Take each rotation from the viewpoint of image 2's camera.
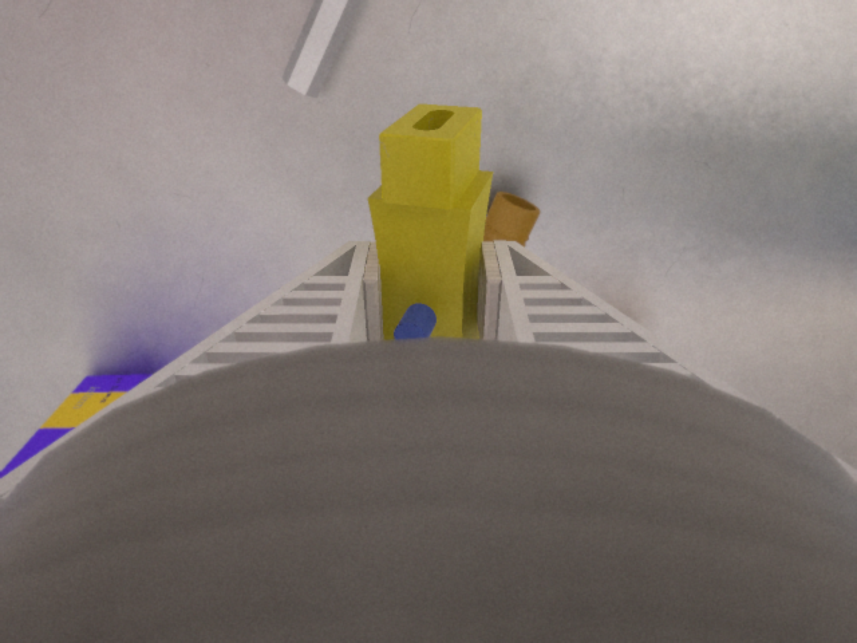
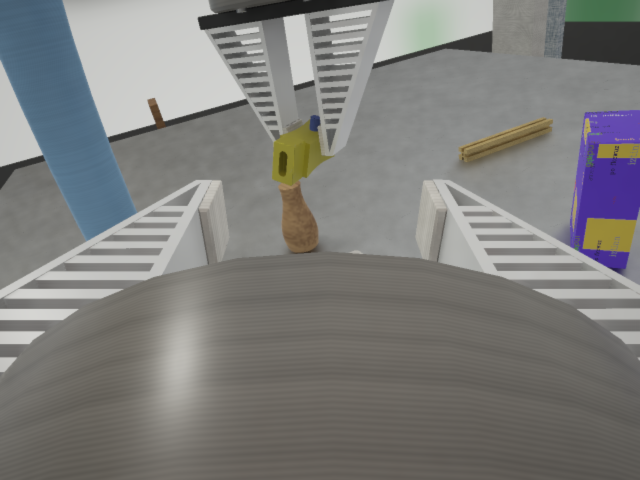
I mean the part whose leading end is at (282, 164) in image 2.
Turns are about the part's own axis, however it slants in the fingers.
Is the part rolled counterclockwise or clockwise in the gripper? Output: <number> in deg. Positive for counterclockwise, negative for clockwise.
-16
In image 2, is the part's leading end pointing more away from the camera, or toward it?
toward
